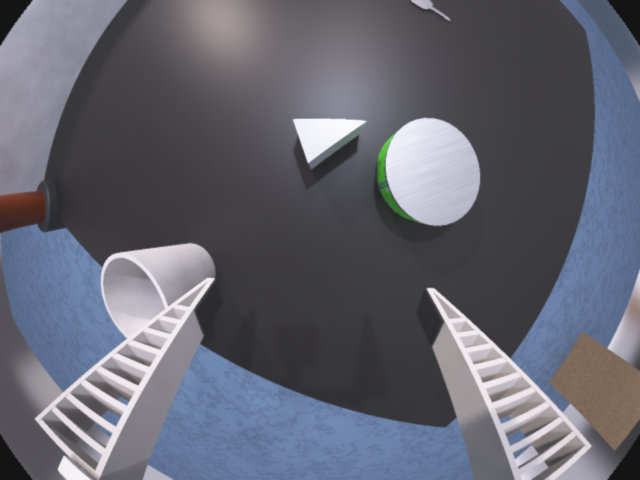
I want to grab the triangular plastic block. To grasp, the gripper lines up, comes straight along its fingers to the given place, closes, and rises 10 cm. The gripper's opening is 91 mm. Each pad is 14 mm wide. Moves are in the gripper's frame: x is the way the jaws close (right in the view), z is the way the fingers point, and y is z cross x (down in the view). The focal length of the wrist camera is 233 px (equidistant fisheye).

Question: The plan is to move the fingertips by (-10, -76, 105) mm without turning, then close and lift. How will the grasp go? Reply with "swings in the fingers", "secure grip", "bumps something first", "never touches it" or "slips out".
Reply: secure grip
